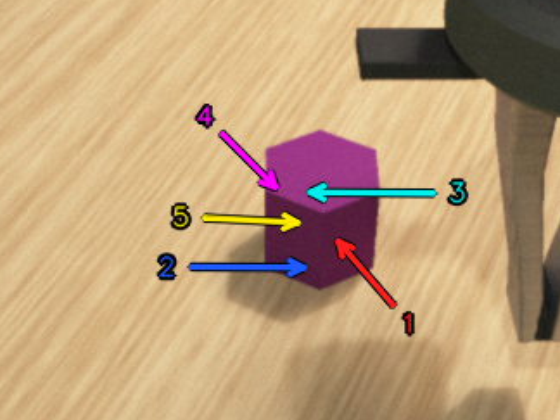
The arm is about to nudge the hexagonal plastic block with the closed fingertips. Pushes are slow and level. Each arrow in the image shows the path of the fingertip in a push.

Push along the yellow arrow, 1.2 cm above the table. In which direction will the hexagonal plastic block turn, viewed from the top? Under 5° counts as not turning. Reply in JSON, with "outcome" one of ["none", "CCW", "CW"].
{"outcome": "none"}
